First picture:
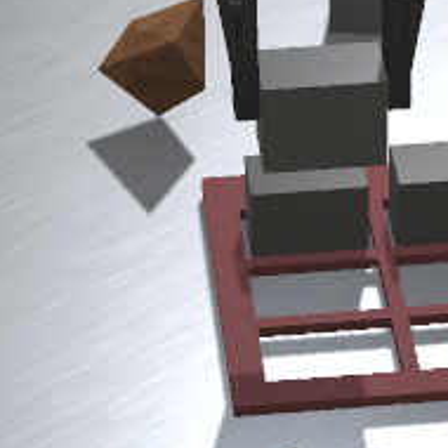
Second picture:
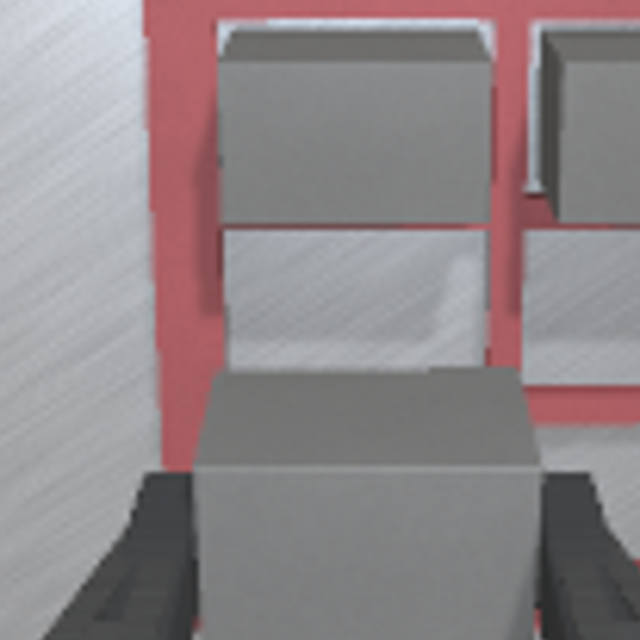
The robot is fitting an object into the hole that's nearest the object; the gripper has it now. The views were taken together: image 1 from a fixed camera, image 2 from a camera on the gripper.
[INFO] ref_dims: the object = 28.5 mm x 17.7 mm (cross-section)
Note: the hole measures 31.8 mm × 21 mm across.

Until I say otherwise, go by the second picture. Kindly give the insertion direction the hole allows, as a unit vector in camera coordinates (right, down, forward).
[0.00, -0.30, 0.96]
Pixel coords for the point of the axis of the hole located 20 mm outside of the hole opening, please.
[355, 378]
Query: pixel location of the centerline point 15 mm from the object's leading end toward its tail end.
[367, 525]
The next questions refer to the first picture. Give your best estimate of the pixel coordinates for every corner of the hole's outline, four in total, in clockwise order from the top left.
[248, 267], [378, 257], [389, 307], [256, 317]
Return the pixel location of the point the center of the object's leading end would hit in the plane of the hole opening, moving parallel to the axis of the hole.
[322, 287]
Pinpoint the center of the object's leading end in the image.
[321, 148]
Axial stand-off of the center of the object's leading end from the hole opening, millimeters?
38.6 mm
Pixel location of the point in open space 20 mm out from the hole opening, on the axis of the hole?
[317, 217]
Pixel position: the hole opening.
[317, 287]
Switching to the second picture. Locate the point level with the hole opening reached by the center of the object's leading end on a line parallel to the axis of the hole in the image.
[366, 316]
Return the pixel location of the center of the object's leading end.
[366, 453]
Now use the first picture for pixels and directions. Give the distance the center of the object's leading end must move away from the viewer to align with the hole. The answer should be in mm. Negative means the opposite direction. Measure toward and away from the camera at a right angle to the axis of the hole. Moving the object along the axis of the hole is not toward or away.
0.0
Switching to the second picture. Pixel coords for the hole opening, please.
[356, 315]
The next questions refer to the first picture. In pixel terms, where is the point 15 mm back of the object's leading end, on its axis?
[320, 91]
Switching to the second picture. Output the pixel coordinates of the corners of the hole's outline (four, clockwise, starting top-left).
[220, 231], [491, 230], [486, 395], [226, 395]
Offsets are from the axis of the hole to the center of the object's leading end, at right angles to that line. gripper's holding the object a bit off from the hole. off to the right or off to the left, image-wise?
to the right
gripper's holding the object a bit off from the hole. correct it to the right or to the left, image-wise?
to the left
